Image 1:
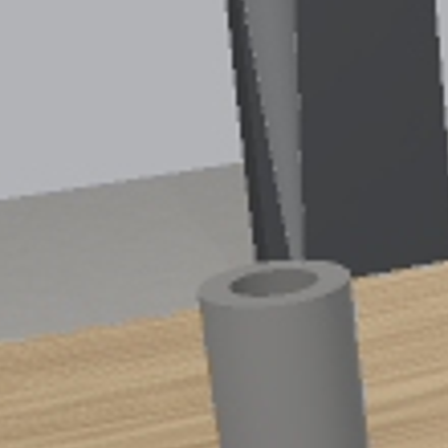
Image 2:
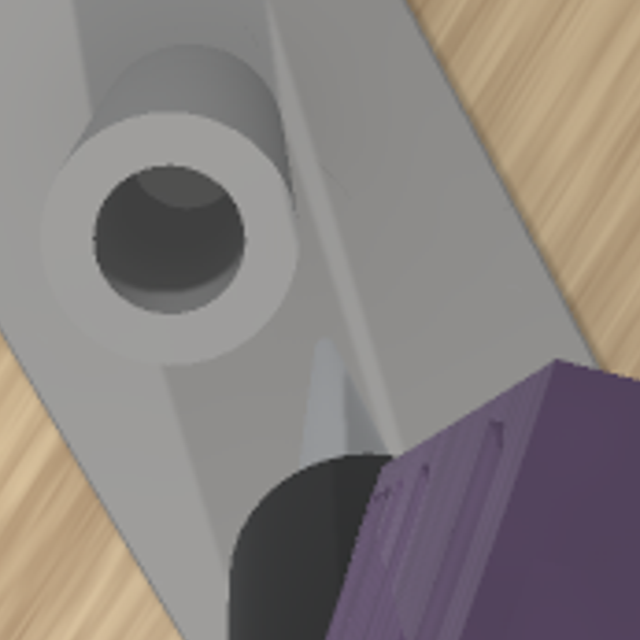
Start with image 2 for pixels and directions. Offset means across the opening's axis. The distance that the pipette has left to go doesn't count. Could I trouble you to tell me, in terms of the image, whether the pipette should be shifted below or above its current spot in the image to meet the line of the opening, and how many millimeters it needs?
Above, 8 mm
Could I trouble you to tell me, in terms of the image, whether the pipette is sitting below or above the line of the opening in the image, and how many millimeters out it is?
Below, 8 mm
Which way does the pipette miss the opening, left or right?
right
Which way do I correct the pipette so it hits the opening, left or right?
left
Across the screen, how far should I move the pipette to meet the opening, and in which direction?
14 mm to the left
